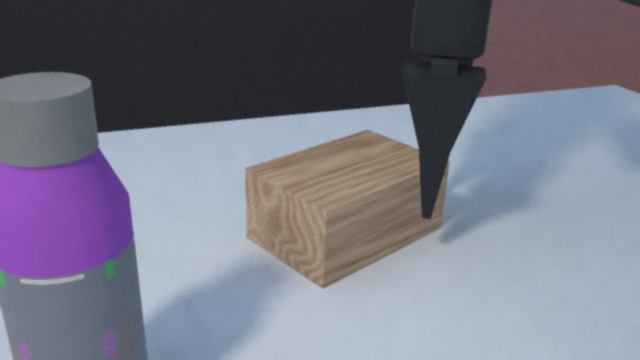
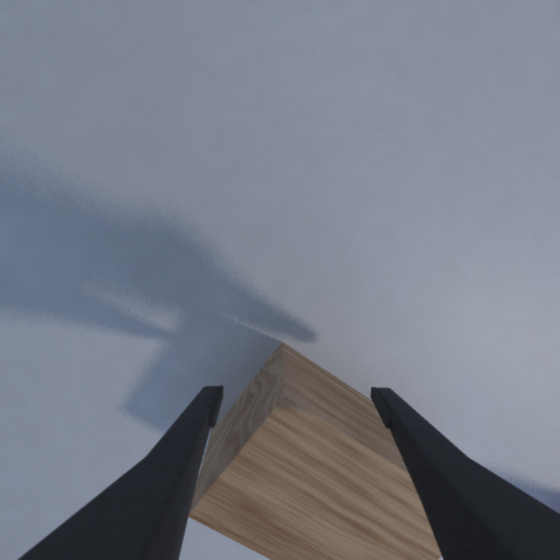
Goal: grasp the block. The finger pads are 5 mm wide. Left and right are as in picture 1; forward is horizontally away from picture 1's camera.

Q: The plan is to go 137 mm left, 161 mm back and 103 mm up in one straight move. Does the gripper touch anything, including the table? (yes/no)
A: yes
